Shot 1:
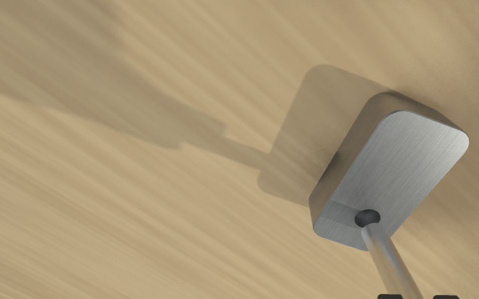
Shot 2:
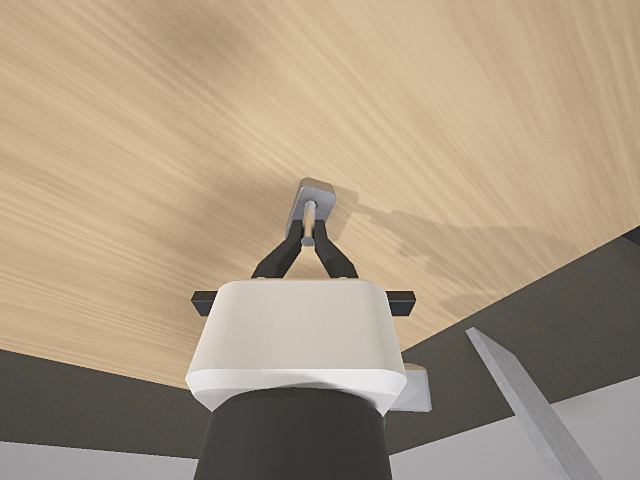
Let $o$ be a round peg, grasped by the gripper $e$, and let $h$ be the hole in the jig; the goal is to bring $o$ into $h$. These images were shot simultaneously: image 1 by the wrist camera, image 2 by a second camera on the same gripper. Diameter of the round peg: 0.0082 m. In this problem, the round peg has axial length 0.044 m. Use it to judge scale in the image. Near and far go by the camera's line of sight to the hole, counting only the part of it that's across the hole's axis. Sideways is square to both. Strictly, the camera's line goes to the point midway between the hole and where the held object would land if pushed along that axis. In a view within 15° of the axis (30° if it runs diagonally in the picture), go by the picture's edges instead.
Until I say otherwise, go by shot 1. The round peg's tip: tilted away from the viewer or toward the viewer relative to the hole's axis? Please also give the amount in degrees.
2° toward

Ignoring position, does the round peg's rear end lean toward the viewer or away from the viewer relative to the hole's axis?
Away

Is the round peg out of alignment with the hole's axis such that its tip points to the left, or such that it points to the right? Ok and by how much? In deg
4° left

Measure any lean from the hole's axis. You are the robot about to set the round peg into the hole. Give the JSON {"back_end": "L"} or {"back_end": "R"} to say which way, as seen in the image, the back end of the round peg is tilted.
{"back_end": "R"}

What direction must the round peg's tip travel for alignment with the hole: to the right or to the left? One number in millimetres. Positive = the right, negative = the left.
-0.2

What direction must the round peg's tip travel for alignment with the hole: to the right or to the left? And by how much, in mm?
0.2 mm left

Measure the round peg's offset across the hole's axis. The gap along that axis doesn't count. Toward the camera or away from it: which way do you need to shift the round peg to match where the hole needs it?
Toward

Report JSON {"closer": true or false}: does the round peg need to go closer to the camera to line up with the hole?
{"closer": true}
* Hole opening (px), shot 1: (367, 218)
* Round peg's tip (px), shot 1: (373, 231)
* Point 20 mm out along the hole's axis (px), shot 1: (386, 265)
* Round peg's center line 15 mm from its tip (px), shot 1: (391, 267)
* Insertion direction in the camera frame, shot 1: [0.10, -0.49, 0.86]
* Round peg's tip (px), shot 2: (310, 205)
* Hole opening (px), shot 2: (312, 205)
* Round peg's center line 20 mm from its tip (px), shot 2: (309, 219)
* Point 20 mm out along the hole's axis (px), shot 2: (313, 220)
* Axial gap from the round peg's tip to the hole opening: 3.5 mm
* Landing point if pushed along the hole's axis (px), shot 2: (310, 202)
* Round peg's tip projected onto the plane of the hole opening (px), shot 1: (370, 224)

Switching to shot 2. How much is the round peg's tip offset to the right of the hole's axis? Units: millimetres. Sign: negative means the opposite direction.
-1.3
